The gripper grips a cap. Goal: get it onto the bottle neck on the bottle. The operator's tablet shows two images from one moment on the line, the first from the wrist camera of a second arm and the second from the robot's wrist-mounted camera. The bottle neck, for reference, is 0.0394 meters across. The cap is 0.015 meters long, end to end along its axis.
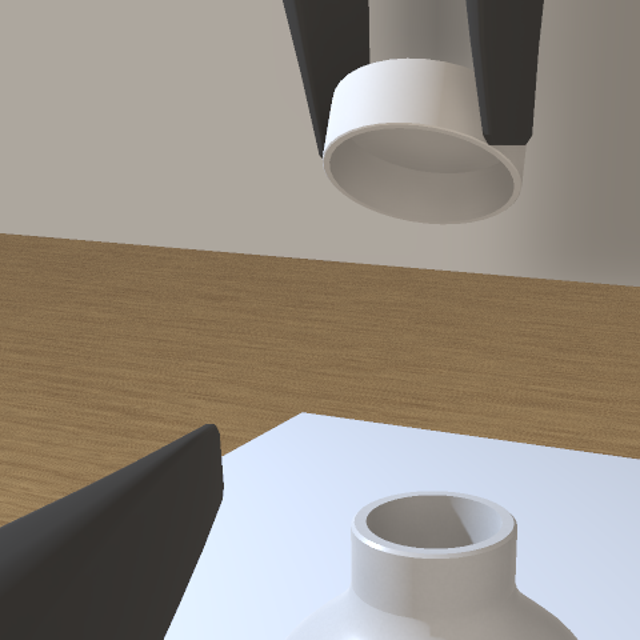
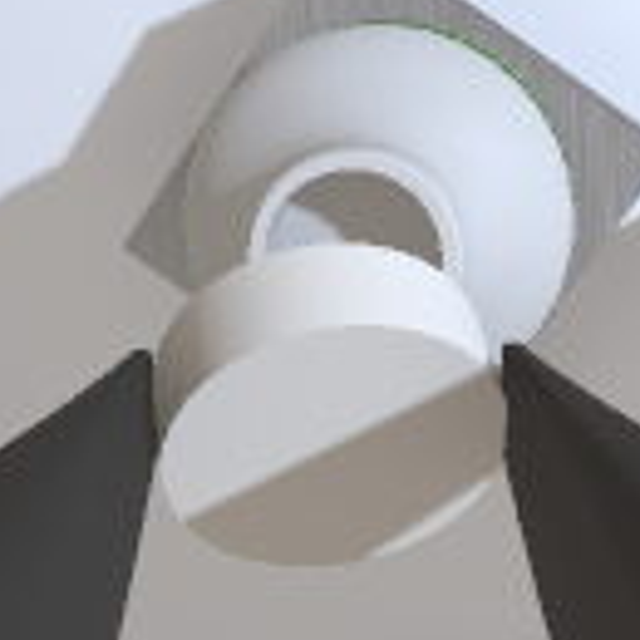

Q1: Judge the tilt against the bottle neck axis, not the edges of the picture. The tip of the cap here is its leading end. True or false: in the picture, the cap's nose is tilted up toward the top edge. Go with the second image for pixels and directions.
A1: True
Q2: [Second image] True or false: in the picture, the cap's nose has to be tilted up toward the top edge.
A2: False
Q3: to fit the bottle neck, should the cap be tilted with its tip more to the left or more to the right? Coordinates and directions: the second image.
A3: right
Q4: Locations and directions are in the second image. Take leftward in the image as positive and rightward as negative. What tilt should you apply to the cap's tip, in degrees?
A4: -15°
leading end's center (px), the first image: x=421, y=178
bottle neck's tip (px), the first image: x=434, y=520
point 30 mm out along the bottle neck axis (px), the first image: x=435, y=398
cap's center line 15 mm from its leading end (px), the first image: x=430, y=118
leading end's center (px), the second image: x=318, y=371
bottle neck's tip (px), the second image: x=352, y=258
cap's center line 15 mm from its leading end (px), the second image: x=337, y=455
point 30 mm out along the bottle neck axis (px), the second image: x=330, y=292
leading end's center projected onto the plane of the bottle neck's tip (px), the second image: x=380, y=259
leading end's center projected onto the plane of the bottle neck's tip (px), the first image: x=419, y=514
